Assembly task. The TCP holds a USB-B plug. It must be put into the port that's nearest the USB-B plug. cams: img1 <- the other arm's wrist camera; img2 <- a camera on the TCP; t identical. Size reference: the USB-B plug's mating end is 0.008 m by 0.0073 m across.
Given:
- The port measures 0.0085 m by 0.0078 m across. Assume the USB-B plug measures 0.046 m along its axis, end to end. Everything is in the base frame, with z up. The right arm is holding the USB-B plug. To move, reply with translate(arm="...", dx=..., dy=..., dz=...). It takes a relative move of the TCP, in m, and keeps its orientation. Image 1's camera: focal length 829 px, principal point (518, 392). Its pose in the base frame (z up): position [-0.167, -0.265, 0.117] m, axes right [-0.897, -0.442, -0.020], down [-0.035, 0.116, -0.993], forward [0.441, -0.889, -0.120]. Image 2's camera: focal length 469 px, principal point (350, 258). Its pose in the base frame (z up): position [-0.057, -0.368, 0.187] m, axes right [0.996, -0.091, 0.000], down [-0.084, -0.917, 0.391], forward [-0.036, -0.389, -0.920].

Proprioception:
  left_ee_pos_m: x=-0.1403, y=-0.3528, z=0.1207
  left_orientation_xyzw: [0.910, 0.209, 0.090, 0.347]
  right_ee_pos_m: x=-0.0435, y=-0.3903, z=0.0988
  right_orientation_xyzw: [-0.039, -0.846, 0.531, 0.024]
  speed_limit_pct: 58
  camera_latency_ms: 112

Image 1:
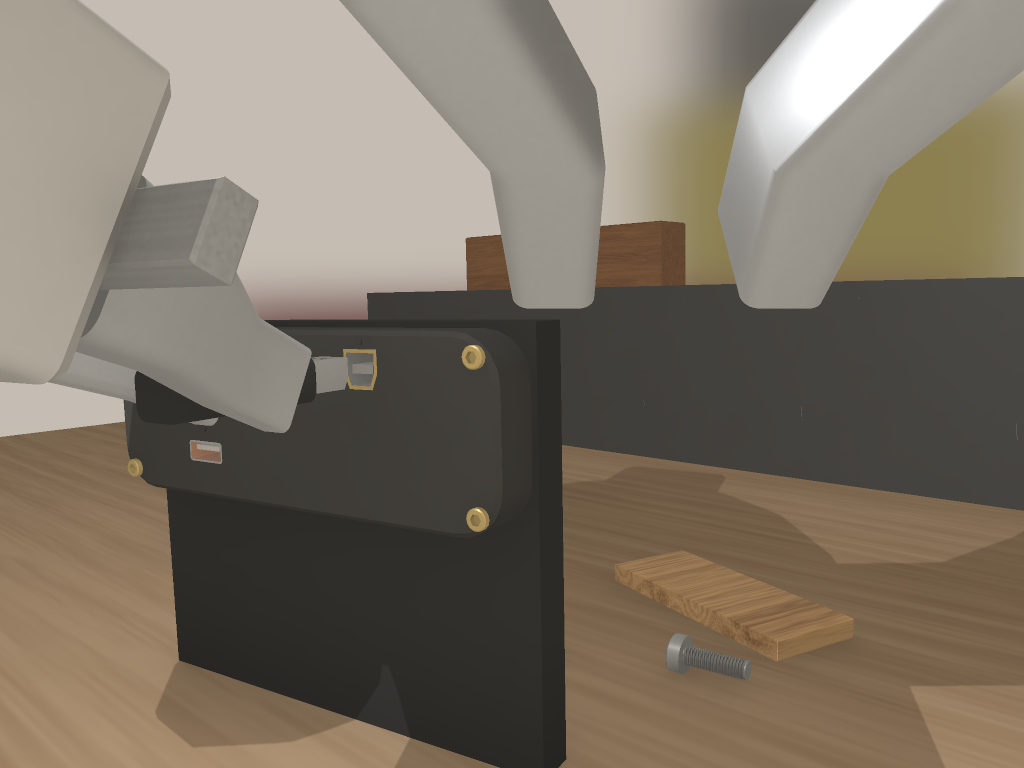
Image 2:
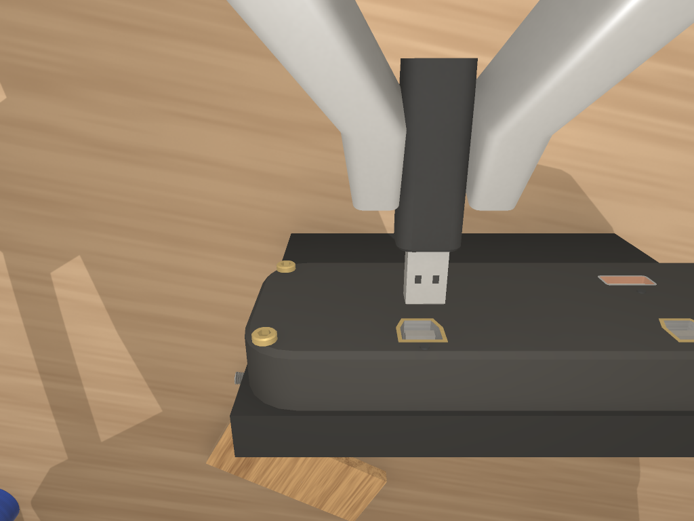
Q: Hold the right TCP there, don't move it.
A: translate(arm="right", dx=0.0000, dy=0.0000, dz=0.0000)

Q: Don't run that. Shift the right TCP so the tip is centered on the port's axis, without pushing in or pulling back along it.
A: translate(arm="right", dx=-0.0001, dy=0.0000, dz=0.0000)

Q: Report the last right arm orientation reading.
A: [-0.039, -0.846, 0.531, 0.024]
